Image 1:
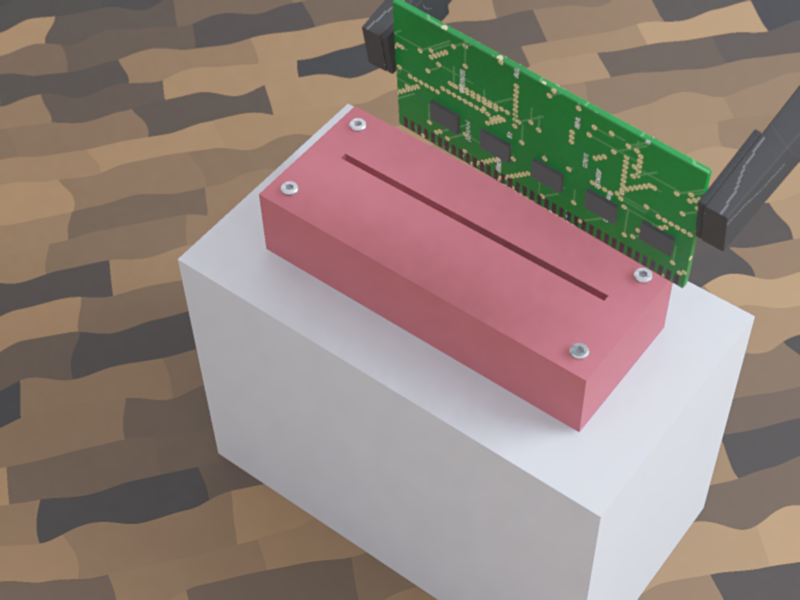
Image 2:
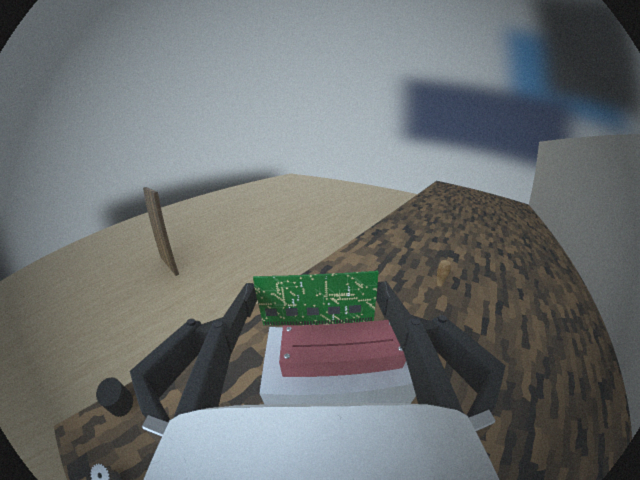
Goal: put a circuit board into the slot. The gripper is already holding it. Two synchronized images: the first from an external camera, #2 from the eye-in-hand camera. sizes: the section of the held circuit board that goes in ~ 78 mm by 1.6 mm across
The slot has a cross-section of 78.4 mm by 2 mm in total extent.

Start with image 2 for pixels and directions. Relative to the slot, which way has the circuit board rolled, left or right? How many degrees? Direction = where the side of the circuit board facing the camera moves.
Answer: 1° left
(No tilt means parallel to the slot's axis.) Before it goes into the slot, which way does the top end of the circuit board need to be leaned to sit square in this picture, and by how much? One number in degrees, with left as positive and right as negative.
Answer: -3°
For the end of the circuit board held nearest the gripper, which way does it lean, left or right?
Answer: left
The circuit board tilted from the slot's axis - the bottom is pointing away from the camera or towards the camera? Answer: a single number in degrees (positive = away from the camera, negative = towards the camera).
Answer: -4
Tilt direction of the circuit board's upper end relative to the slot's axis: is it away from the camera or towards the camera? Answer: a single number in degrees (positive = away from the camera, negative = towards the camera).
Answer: 4
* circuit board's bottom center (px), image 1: (537, 201)
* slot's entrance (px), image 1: (469, 224)
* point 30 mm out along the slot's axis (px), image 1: (471, 136)
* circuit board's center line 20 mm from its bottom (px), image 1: (540, 144)
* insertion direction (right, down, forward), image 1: [0.02, 0.62, 0.78]
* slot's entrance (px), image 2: (344, 344)
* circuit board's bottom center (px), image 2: (318, 324)
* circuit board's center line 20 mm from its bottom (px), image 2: (316, 301)
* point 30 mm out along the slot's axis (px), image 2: (347, 317)
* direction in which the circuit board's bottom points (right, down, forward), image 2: [0.04, 0.93, 0.36]
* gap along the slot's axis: 22.4 mm
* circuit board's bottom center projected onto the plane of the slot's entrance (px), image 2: (318, 343)
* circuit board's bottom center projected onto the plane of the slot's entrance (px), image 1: (532, 264)
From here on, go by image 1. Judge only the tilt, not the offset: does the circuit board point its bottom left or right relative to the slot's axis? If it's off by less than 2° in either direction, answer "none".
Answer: none
